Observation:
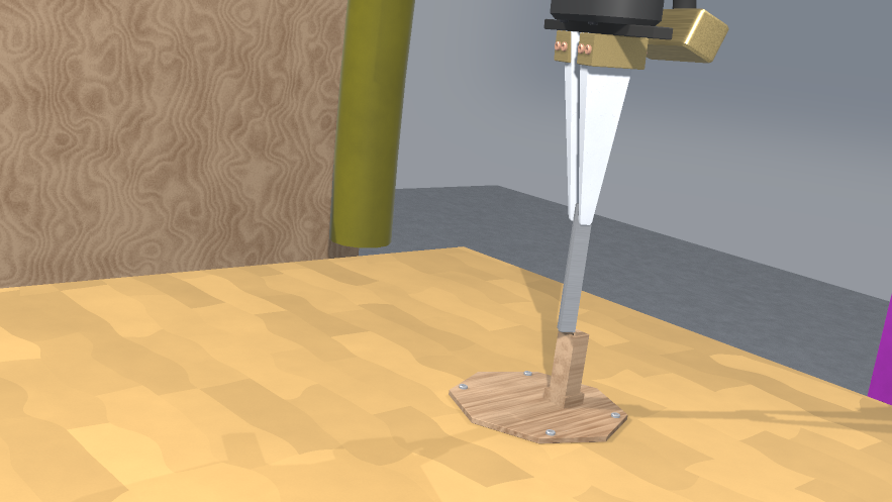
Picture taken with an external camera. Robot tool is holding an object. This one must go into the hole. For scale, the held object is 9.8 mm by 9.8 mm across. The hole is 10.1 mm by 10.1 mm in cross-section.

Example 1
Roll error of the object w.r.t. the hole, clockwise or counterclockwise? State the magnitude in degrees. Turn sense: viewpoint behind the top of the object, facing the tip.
Can't tell exactly from this view: probably between 26 degrees clockwise and 2 degrees counterclockwise. I'd look again from closer, or from another side.
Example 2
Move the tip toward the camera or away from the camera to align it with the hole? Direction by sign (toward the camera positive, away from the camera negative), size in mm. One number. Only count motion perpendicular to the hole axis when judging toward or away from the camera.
-6.6
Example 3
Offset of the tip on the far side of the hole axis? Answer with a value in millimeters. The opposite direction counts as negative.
-6.6
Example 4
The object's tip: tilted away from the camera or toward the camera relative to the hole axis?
toward
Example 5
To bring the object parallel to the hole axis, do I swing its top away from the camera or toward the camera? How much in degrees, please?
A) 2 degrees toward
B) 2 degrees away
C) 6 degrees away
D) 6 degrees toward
D
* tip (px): [563, 330]
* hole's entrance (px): [573, 332]
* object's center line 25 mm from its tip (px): [569, 288]
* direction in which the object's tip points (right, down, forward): [-0.13, 0.98, 0.14]
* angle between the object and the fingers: 6 degrees
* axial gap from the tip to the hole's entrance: 2.0 mm
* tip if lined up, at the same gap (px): [574, 328]
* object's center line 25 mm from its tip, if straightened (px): [569, 289]
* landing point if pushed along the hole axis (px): [563, 333]
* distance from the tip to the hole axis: 8.9 mm
